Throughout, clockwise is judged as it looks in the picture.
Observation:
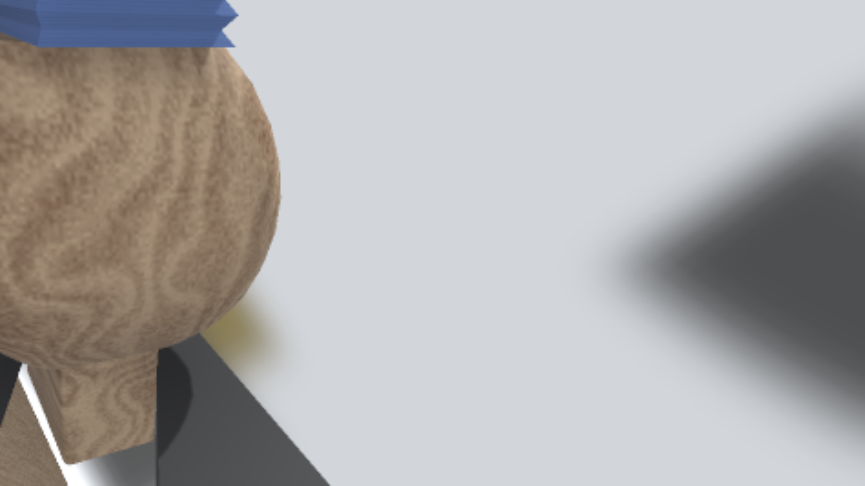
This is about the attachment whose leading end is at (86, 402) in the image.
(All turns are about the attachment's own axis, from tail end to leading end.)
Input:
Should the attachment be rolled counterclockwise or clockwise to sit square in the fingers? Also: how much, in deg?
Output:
24.7° clockwise
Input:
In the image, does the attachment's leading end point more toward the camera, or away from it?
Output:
Away
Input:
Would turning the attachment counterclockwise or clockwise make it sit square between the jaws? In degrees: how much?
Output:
24.7° clockwise
